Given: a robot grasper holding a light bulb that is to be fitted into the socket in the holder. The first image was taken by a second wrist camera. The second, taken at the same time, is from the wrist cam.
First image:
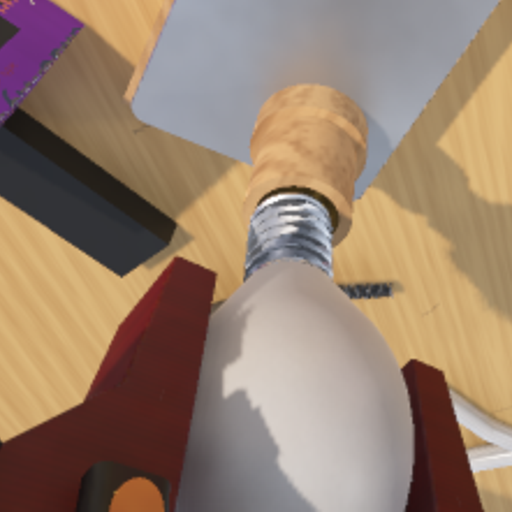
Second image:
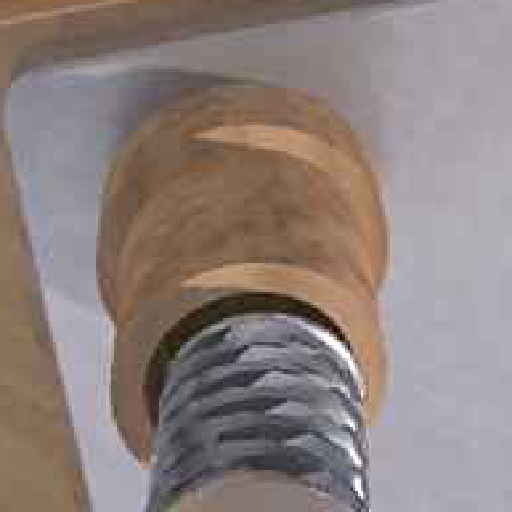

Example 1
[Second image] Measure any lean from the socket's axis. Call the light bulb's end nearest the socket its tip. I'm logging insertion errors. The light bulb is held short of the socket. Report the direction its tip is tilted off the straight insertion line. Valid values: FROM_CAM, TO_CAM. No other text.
TO_CAM
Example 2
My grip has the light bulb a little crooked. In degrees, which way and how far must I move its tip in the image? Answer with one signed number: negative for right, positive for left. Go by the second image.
4.1°
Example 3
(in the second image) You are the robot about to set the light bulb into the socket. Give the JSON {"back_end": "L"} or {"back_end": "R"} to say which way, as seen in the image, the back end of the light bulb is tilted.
{"back_end": "L"}
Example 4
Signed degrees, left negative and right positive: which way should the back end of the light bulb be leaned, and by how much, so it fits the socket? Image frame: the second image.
+4.1°
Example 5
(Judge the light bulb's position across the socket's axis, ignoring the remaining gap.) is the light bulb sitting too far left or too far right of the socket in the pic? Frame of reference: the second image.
too far right
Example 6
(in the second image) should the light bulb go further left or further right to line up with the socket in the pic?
further left
